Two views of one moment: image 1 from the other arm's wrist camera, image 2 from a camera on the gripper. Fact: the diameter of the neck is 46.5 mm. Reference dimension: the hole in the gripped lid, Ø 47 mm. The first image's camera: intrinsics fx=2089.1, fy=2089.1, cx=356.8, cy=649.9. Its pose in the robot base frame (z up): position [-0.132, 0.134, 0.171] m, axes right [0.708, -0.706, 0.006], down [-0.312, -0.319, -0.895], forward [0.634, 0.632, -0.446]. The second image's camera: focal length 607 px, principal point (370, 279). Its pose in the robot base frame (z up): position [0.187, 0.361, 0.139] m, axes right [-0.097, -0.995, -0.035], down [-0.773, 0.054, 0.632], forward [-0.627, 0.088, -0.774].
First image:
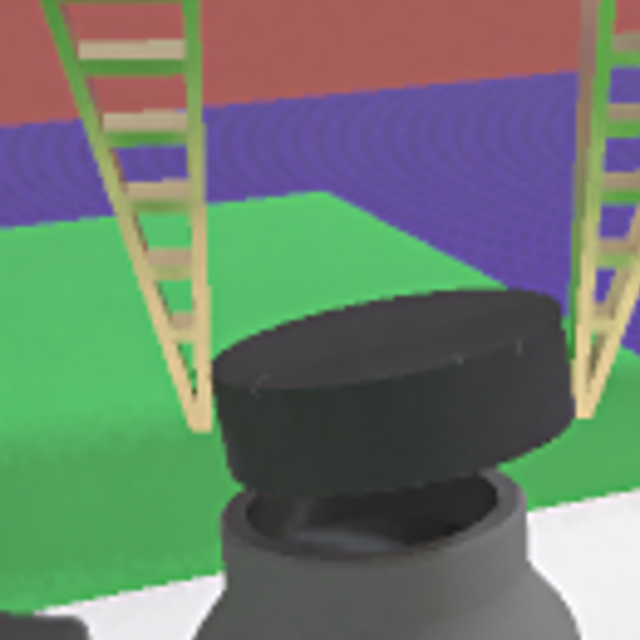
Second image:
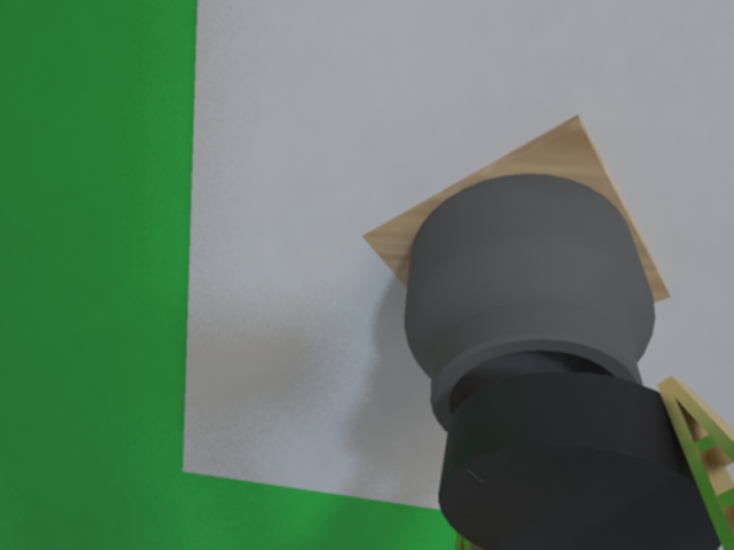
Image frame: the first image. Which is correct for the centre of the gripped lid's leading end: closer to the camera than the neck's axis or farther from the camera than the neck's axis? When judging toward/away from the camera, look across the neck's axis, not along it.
closer
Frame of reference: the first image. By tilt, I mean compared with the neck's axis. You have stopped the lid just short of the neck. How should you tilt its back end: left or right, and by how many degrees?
Right, 5.8°
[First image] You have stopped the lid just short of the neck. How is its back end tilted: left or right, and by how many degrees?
Left, 5.8°
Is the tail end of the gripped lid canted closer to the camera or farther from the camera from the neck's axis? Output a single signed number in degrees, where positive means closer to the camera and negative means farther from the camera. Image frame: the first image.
-4.0
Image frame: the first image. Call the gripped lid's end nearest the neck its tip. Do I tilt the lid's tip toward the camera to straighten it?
No.
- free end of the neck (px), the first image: (371, 502)
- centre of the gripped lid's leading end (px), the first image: (401, 438)
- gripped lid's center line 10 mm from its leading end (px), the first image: (390, 373)
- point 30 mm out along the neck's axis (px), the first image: (356, 308)
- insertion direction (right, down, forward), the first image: [0.08, 0.90, 0.42]
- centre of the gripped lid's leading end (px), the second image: (571, 449)
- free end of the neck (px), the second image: (534, 406)
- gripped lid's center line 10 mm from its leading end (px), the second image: (572, 493)
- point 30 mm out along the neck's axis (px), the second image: (549, 538)
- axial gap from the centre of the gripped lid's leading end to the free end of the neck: 11.2 mm
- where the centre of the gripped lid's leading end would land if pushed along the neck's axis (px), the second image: (564, 405)
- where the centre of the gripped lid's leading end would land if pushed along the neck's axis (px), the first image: (406, 509)
